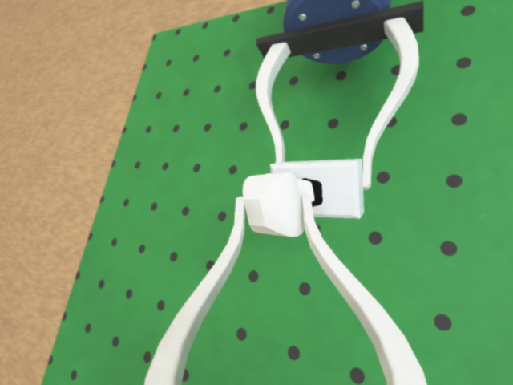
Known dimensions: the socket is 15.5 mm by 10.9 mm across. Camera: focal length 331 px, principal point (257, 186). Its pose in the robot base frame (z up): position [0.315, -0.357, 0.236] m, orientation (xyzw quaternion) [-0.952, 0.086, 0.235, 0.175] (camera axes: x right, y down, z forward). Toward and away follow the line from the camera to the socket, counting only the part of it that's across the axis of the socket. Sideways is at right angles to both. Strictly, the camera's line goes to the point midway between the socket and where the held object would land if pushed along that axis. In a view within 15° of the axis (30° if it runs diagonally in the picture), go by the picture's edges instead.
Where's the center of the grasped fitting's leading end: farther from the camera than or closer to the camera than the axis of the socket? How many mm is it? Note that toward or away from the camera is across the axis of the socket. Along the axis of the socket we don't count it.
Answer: farther, 0.9 mm
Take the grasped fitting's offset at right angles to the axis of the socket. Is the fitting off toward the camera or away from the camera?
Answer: away from the camera
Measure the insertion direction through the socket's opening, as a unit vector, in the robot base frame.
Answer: [0.04, 0.44, -0.89]
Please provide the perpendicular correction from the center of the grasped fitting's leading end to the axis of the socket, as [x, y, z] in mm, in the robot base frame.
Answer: [1.5, -1.6, -0.7]
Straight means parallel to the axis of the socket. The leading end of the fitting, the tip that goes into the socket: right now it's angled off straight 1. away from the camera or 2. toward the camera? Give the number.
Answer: 2
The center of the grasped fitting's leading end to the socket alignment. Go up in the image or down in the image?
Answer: down
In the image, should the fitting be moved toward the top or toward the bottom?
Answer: Bottom
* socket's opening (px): (311, 193)
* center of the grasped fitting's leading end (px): (306, 191)
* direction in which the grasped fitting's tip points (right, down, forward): [0.75, -0.25, 0.62]
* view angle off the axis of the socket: 19°
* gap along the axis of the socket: 2.6 mm
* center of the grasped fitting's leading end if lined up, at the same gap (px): (310, 194)
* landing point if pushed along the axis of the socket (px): (308, 190)
